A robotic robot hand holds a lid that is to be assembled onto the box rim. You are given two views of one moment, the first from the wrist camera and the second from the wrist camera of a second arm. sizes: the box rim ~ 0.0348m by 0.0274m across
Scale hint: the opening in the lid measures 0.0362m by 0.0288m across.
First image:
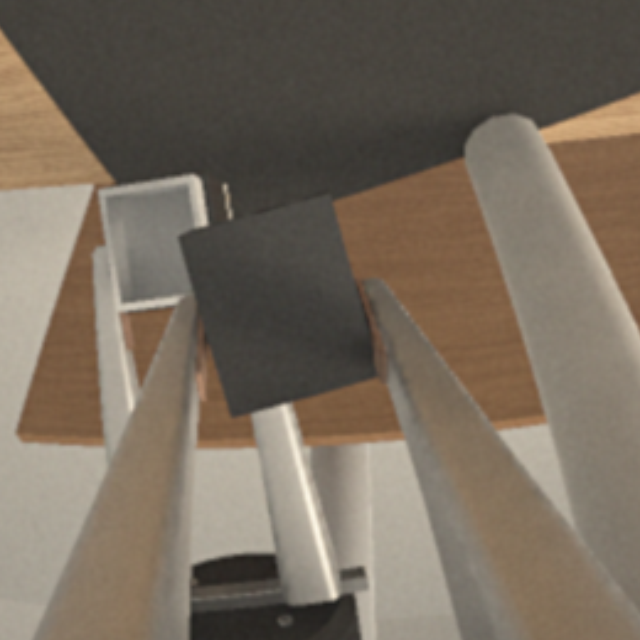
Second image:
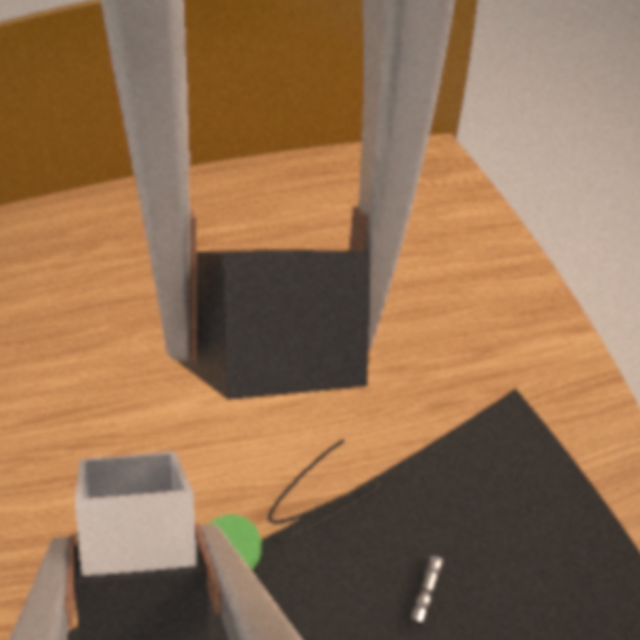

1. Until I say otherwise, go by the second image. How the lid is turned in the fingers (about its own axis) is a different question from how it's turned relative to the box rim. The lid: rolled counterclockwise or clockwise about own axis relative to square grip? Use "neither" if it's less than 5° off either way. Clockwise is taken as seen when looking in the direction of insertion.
Counterclockwise
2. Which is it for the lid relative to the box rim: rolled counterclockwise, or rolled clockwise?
Counterclockwise
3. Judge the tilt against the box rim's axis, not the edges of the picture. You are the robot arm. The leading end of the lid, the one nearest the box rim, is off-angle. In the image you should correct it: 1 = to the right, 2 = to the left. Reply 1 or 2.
1
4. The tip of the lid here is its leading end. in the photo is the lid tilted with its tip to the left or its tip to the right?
left
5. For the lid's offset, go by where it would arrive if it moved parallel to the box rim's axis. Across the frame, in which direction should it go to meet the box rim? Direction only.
left
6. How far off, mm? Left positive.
-33.7 mm
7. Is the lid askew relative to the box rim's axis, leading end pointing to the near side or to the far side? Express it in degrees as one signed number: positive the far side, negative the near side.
+3
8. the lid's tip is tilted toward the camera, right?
no
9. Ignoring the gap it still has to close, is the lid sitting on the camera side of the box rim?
Yes
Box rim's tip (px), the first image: [154, 244]
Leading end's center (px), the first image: [276, 290]
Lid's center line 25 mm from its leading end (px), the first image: [280, 306]
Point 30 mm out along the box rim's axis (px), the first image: [132, 246]
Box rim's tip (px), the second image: [130, 474]
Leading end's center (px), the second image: [264, 374]
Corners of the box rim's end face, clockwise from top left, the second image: [79, 459], [175, 451], [193, 492], [74, 502]
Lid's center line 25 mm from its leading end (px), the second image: [263, 263]
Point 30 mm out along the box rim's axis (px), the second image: [121, 358]
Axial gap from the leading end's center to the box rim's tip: 26.0 mm
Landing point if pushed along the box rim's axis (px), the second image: [266, 482]
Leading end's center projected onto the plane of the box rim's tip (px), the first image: [277, 282]
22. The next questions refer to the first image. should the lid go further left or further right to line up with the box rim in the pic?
further left
